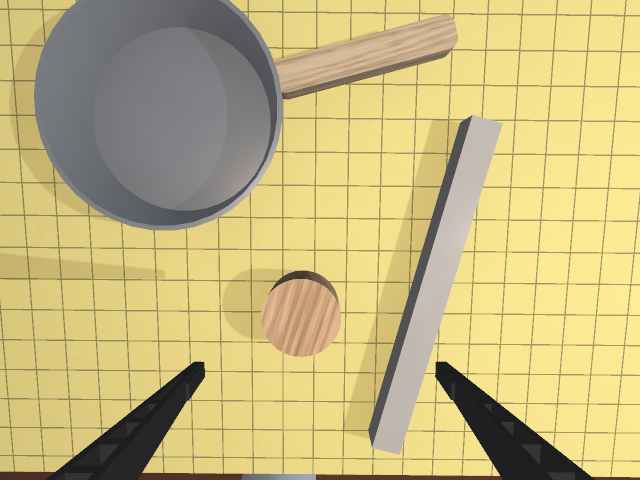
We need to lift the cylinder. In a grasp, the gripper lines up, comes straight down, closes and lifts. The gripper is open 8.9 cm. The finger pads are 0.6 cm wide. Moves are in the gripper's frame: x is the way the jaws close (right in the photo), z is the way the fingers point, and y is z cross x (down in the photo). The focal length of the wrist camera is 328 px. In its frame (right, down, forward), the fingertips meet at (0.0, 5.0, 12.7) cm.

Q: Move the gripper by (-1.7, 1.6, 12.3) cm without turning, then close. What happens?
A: It's held firmly, and lifts cleanly.

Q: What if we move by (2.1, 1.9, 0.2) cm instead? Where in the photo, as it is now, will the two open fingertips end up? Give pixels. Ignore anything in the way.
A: (261, 412) and (484, 412)

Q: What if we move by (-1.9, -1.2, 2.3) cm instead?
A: (179, 320) and (376, 320)

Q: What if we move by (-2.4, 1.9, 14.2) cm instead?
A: (237, 307) and (345, 307)

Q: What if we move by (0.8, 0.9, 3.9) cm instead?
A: (247, 347) and (423, 347)

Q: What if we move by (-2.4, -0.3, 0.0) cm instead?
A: (141, 362) and (372, 362)

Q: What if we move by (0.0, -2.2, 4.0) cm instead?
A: (231, 287) and (408, 287)

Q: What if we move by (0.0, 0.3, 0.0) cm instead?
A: (205, 375) and (434, 375)

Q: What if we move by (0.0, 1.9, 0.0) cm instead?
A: (206, 414) and (433, 414)
